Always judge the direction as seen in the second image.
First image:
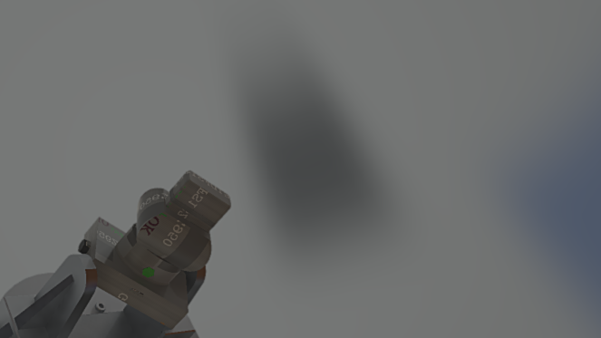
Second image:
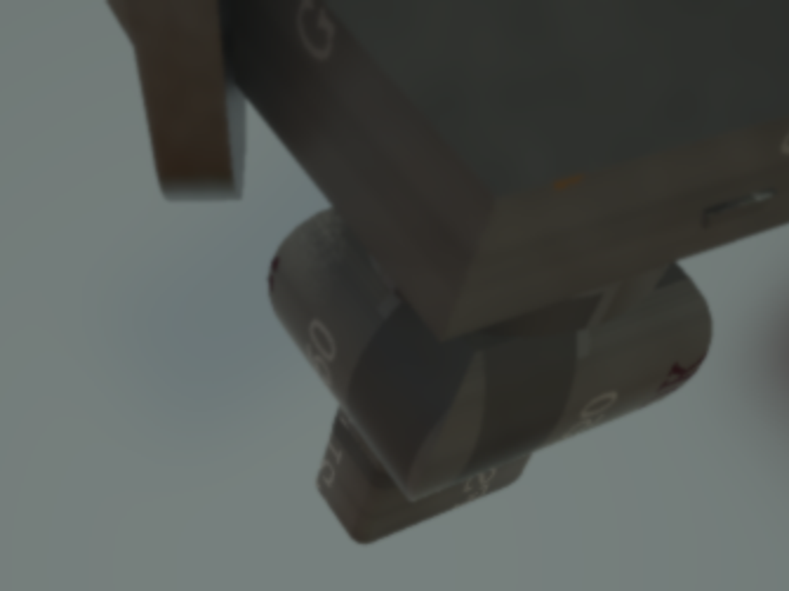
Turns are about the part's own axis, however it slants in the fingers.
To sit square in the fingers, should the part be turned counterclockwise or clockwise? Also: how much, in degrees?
32.0 degrees clockwise
